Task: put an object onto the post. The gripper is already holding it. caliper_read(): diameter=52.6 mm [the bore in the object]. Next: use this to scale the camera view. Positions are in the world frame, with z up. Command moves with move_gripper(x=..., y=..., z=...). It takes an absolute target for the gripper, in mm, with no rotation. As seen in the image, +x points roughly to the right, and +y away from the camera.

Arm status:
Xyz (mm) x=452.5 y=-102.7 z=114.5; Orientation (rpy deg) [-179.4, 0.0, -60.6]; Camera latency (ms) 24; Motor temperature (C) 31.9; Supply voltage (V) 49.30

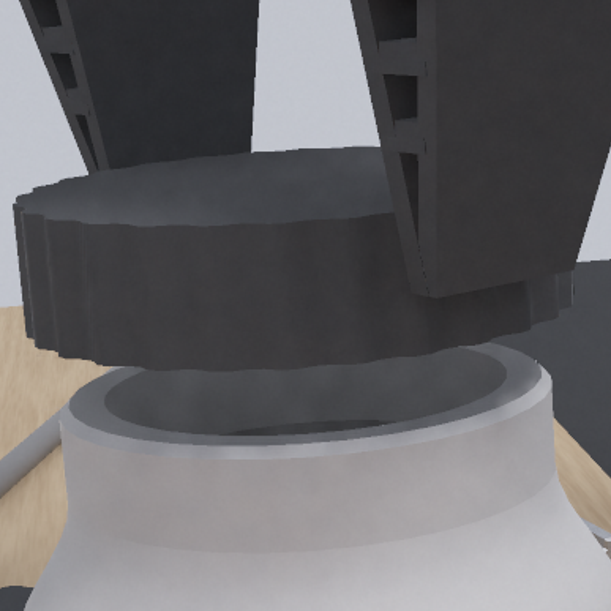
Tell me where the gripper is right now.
x=452.5 y=-102.7 z=114.5

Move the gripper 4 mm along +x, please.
move_gripper(x=456.5, y=-102.7, z=114.5)
